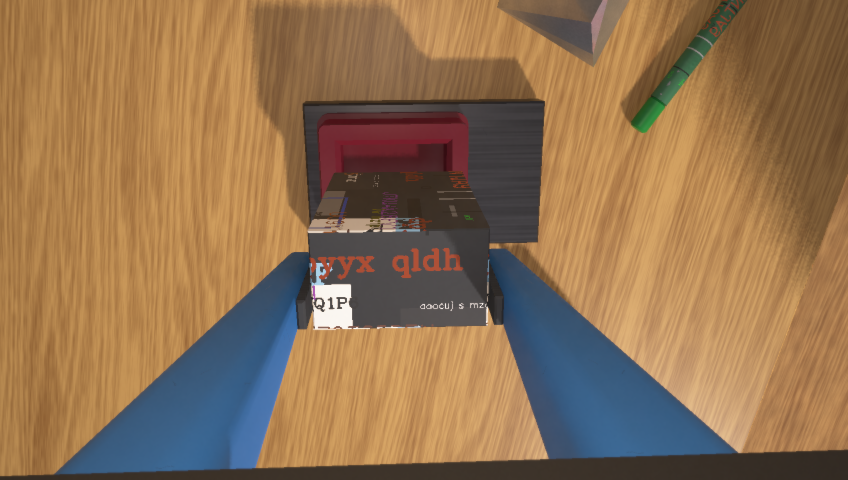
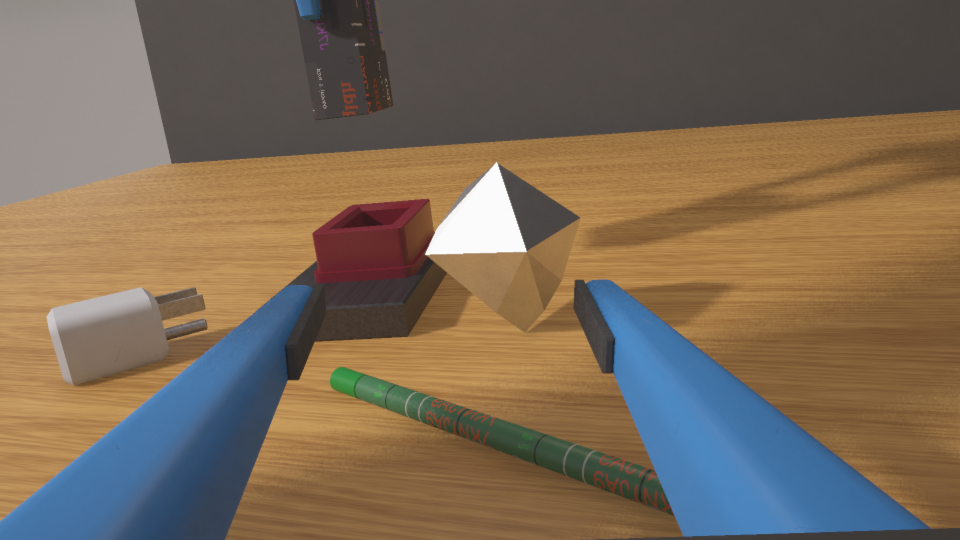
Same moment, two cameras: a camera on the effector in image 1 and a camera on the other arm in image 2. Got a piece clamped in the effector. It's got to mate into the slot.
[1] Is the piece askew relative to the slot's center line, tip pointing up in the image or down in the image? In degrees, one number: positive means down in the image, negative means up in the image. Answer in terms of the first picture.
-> -1
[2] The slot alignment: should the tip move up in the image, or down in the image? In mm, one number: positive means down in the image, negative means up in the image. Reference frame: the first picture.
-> -0.8
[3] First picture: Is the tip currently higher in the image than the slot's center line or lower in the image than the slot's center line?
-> Lower
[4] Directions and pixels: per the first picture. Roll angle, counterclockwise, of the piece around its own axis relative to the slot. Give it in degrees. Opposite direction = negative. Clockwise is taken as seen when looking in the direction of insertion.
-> 0
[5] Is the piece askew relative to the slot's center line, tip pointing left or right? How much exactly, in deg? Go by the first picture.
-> Right, 1 deg
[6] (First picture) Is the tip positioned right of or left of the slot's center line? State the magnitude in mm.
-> Right, 0.7 mm
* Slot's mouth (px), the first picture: (394, 176)
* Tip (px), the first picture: (398, 208)
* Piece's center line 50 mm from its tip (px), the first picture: (399, 263)
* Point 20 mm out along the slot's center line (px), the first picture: (395, 188)
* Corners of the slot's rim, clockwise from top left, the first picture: (340, 145), (447, 144), (446, 206), (342, 208)
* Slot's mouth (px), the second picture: (374, 214)
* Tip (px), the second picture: (356, 113)
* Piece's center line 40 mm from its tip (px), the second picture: (340, 15)
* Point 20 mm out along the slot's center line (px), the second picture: (367, 170)
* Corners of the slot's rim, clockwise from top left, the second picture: (334, 227), (361, 207), (410, 203), (388, 223)
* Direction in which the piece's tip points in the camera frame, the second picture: [0.12, 0.96, 0.26]
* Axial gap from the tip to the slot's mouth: 45.0 mm
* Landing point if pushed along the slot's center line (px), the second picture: (372, 215)
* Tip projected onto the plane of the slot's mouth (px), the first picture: (396, 178)
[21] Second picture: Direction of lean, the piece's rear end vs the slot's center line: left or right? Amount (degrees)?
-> 0 deg
